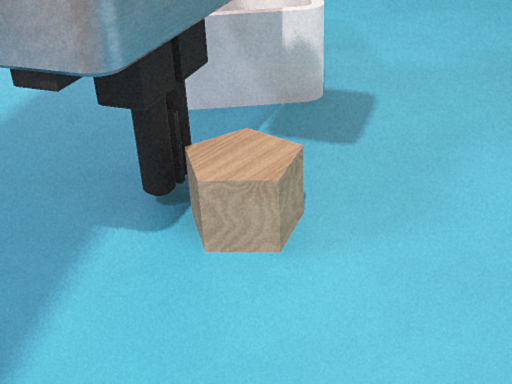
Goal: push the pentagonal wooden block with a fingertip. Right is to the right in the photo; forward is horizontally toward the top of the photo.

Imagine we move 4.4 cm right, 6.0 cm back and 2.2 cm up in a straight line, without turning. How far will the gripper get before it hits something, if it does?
About 1.3 cm
